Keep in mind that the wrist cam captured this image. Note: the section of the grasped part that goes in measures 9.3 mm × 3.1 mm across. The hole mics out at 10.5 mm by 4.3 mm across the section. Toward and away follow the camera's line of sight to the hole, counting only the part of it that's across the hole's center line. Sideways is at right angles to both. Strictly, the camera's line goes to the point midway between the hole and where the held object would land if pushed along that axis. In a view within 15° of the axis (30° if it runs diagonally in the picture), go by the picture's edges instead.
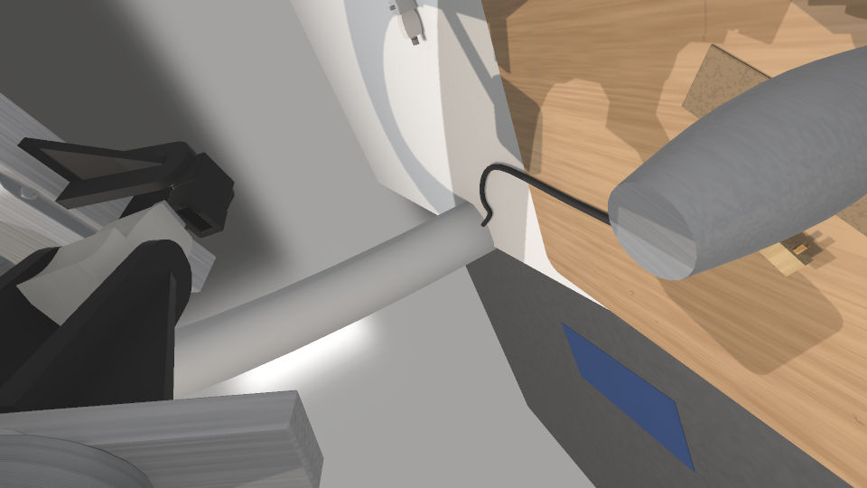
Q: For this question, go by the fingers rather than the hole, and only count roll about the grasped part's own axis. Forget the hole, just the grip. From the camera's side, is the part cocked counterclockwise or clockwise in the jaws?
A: counterclockwise

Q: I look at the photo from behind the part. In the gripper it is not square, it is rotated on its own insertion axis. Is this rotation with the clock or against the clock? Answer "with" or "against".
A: against
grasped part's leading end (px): [171, 214]
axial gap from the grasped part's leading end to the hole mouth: 2 mm

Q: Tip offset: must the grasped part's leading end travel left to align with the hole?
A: no

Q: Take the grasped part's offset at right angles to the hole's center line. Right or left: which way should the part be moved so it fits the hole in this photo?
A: right
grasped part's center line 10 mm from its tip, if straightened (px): [162, 240]

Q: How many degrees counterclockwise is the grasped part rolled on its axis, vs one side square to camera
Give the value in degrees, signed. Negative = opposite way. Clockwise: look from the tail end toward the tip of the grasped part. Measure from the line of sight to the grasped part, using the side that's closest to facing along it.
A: -22
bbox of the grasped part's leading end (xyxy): [156, 200, 185, 227]

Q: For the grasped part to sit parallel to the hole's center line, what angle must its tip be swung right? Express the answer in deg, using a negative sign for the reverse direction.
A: -13

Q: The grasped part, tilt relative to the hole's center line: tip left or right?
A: right
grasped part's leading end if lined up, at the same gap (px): [193, 226]
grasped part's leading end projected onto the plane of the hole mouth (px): [173, 208]
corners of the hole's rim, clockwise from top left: [175, 211], [188, 207], [213, 228], [201, 232]
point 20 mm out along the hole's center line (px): [179, 273]

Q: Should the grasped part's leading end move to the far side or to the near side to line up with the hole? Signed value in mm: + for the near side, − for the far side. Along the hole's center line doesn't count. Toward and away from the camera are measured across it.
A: -3

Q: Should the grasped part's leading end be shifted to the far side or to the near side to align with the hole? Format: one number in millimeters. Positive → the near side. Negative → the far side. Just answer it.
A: -3

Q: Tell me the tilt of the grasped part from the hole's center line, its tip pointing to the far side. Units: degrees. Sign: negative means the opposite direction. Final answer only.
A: +10

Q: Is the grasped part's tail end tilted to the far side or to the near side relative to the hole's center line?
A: near side
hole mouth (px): [195, 220]
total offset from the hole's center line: 7 mm
